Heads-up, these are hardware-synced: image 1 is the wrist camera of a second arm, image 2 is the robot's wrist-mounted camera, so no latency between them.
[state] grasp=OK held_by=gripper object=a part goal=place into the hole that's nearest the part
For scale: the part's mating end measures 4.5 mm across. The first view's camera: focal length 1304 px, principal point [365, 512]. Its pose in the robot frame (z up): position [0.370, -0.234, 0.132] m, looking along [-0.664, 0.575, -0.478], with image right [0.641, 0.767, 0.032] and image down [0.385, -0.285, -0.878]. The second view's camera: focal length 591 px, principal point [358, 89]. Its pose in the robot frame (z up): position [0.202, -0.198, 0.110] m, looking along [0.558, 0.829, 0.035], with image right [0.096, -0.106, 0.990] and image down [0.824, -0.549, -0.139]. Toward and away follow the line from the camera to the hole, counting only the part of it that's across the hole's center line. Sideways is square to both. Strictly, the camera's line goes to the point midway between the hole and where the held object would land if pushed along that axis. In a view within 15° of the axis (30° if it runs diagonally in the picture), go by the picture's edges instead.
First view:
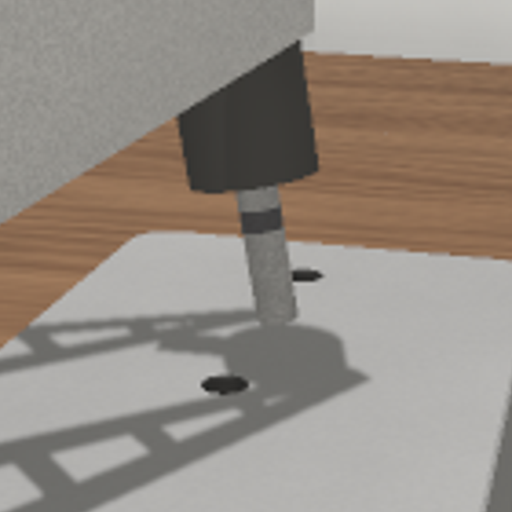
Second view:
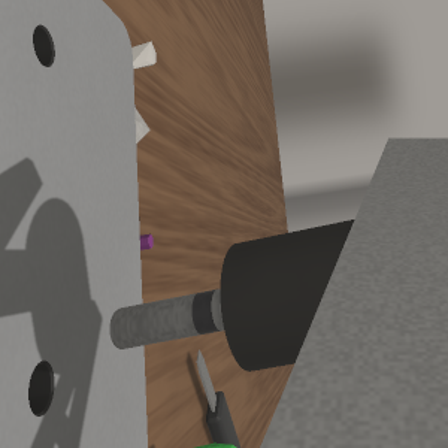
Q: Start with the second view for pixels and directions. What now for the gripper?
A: Swing the part's back end 10.2° away from the viewer, pivoting on its tip. Shift the part 4.8 mm toward the bottom of the picture and 4.6 mm toward the viewer. Then push it straight in.
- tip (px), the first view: [278, 319]
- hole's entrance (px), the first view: [224, 384]
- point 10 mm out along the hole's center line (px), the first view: [222, 297]
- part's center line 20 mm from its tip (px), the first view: [247, 132]
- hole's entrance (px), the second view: [42, 388]
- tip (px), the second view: [120, 328]
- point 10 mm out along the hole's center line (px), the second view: [137, 373]
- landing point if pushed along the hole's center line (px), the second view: [64, 337]
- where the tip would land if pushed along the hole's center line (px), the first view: [278, 373]
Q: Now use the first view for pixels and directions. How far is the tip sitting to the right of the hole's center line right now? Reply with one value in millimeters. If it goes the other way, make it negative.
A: 5.9
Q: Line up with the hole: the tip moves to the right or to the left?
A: left
